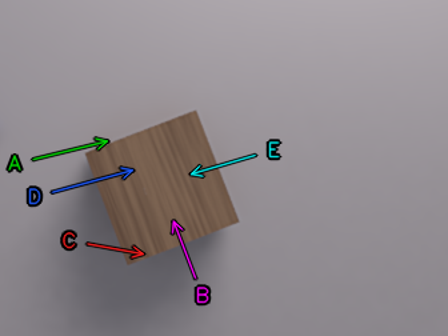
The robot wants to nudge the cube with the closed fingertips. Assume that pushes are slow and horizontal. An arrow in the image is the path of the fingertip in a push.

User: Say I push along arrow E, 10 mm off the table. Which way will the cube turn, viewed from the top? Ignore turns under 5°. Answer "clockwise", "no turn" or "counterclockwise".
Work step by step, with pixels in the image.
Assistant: The push goes from (255, 155) to (191, 174).
In the image, it goes mostly left.
The center of mass is at (160, 184).
The push's line passes through the center of mass.
Pushing left, through the center of mass, slides it with almost no turn.
Answer: no turn
